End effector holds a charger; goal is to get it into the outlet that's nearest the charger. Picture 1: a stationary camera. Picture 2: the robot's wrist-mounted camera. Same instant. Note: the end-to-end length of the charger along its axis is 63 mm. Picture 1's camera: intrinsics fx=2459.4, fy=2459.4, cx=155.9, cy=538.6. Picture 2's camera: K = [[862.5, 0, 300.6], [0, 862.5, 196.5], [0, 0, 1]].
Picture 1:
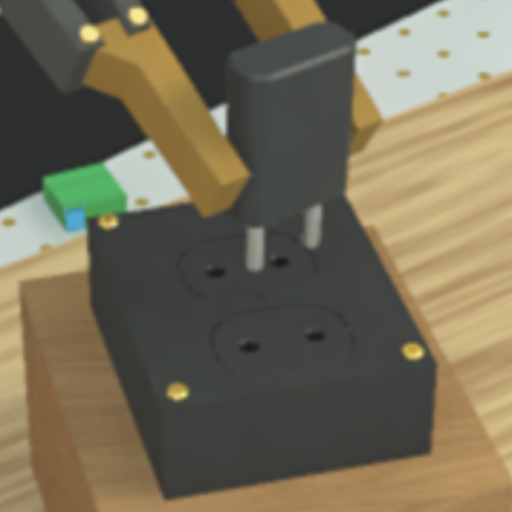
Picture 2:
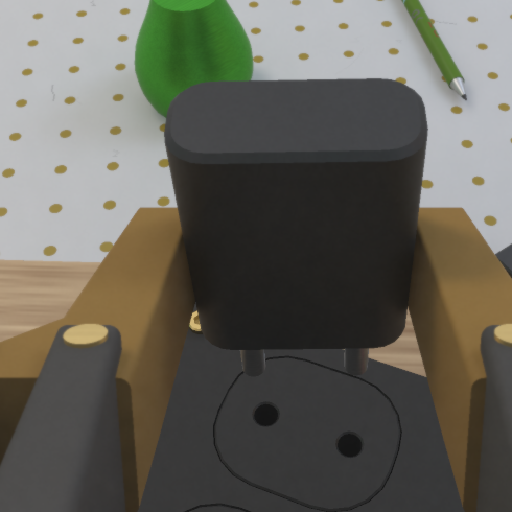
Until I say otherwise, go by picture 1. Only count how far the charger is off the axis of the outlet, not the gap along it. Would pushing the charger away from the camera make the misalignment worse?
Yes
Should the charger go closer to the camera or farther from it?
Closer
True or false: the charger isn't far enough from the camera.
False
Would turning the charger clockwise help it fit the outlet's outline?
Yes.
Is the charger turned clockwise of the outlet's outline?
No.
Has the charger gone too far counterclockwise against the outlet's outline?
Yes
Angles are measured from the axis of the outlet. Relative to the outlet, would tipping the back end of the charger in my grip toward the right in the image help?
No
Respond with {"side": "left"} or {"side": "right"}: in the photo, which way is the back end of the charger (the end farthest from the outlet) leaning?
{"side": "right"}
